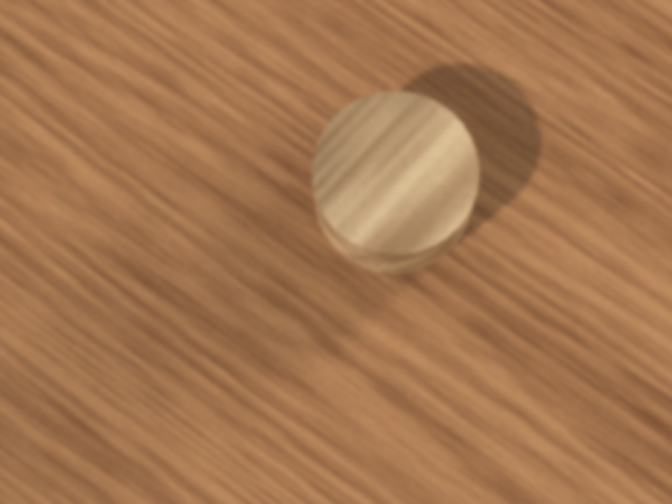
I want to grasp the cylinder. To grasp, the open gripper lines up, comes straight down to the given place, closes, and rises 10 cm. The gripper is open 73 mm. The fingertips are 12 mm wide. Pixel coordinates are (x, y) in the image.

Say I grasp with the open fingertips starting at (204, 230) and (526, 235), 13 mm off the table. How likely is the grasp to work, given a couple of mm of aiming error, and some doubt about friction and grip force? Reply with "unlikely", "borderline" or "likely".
borderline
